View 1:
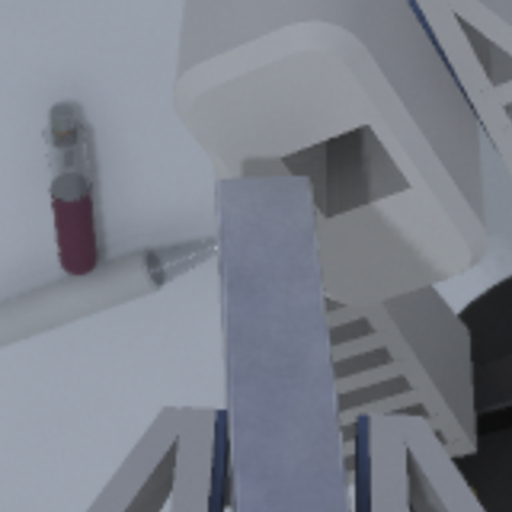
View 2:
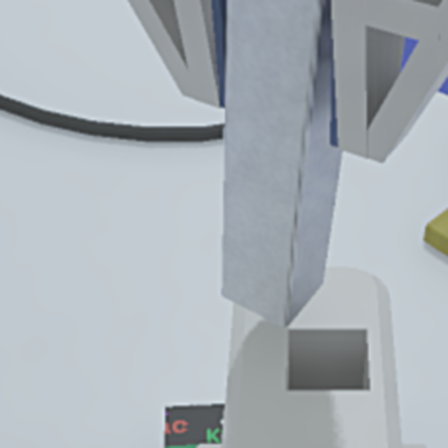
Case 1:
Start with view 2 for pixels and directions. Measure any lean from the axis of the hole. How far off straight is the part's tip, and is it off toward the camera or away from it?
2°, away from the camera
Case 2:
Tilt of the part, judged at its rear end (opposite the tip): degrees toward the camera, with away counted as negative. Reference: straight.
2°
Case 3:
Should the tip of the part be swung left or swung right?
It should be swung right.
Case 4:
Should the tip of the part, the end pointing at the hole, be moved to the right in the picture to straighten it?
Yes
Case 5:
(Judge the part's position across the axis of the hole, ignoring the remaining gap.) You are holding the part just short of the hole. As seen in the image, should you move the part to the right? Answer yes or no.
Yes
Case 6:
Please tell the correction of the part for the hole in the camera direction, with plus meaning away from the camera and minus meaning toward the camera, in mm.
-6 mm
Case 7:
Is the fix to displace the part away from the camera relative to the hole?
No
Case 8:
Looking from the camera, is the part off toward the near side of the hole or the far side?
Far side
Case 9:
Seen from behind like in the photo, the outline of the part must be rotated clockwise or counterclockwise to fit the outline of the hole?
counterclockwise
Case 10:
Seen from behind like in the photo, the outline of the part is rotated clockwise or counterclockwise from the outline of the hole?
clockwise
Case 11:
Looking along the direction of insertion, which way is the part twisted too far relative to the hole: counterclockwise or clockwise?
clockwise
